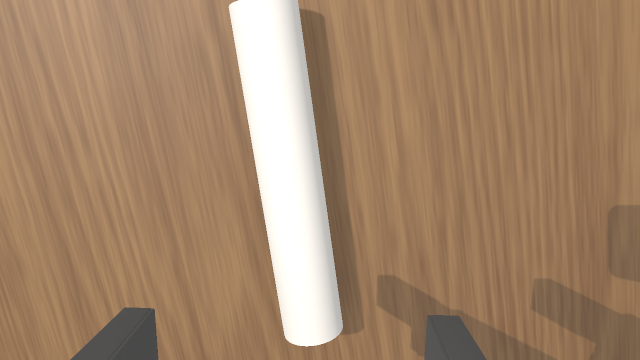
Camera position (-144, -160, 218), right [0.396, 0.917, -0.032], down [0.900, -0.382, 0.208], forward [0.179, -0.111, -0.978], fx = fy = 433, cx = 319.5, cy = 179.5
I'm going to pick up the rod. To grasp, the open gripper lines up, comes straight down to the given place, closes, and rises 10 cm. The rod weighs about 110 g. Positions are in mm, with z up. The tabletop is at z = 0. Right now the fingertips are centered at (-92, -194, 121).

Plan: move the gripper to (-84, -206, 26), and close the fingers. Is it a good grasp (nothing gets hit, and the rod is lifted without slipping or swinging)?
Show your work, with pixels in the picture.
Open fingertips: (223, 245) and (365, 248)
Their height above the table: 26 mm
Way in: clear.
The fingers overlap it by 5 mm from their tips.
They meet a corner or a slope.
That's too steep for friction to hold.
Answer: No.
